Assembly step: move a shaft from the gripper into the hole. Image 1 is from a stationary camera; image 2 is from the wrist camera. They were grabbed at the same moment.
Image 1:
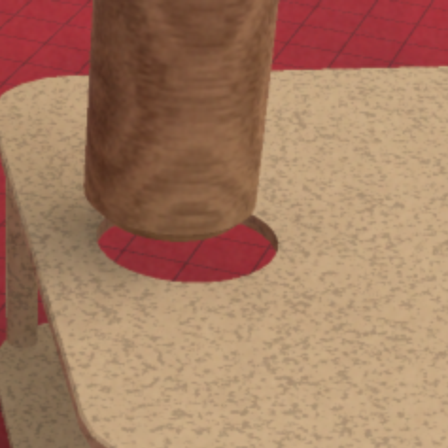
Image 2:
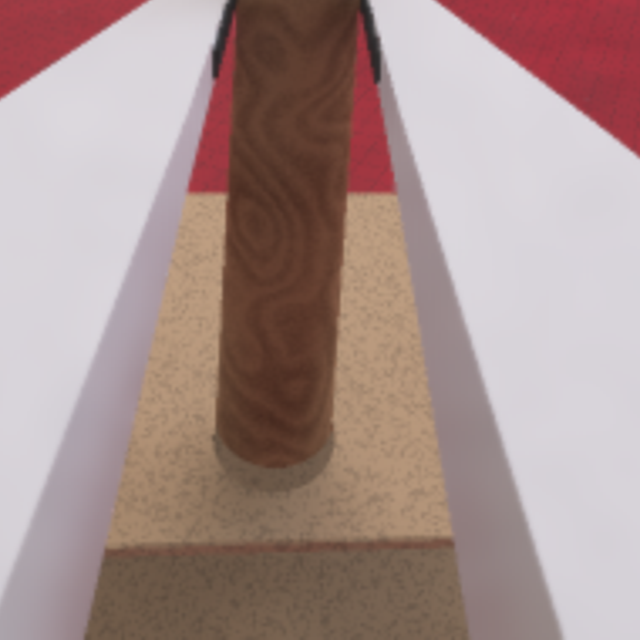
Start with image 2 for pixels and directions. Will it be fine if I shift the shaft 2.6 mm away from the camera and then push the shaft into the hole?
Yes. It's already straight, so go ahead.
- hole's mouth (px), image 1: (187, 239)
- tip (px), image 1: (169, 207)
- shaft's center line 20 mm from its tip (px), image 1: (181, 58)
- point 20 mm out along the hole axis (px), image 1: (195, 91)
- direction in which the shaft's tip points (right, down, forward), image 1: [-0.09, 0.76, 0.64]
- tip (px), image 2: (273, 425)
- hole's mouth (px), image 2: (274, 434)
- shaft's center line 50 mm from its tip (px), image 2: (288, 174)
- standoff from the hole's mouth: 4.4 mm
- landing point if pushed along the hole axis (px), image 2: (272, 446)
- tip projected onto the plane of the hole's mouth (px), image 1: (167, 238)
